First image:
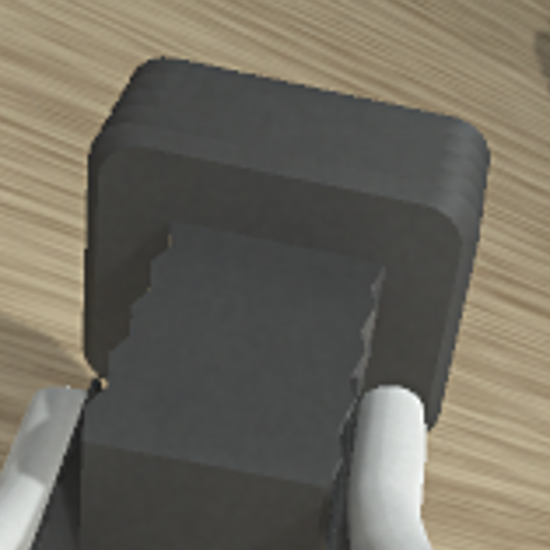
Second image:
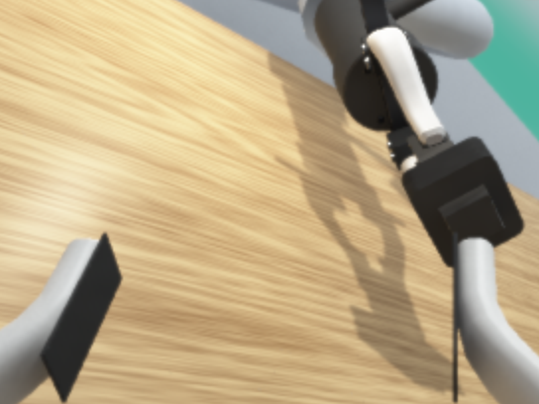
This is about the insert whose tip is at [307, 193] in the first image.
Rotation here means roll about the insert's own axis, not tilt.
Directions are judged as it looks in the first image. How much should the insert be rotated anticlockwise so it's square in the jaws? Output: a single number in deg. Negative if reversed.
12
